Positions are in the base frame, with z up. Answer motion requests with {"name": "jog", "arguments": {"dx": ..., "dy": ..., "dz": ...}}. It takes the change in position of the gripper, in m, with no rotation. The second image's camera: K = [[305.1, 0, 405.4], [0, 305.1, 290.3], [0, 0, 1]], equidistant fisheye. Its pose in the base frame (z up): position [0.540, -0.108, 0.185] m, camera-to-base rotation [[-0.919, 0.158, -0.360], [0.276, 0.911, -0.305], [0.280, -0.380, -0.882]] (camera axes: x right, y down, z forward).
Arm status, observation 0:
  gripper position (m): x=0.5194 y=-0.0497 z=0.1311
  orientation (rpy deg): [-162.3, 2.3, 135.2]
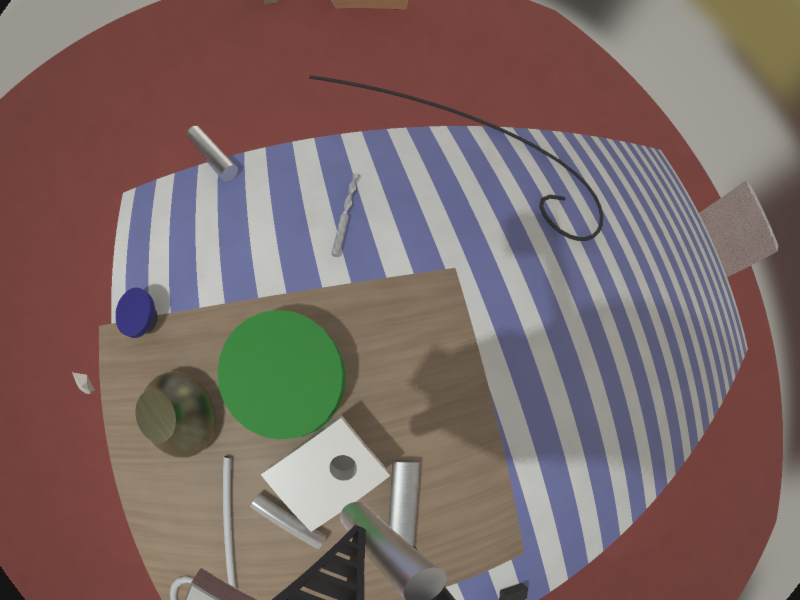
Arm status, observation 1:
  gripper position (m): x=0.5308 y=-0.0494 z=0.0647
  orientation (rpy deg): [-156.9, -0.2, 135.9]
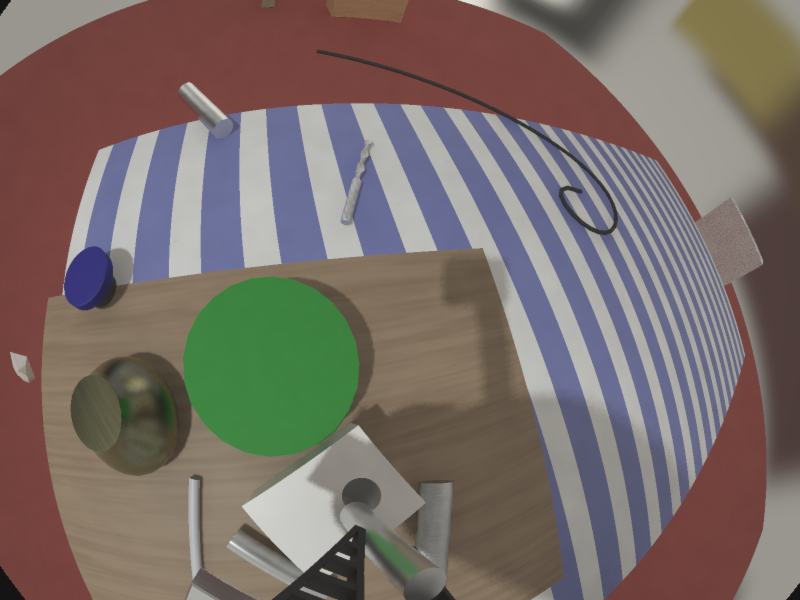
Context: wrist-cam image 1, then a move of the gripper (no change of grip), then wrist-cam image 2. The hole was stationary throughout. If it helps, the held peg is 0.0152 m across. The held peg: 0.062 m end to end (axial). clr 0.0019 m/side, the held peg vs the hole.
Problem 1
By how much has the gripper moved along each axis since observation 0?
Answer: x=0.0114 y=0.0003 z=-0.0664
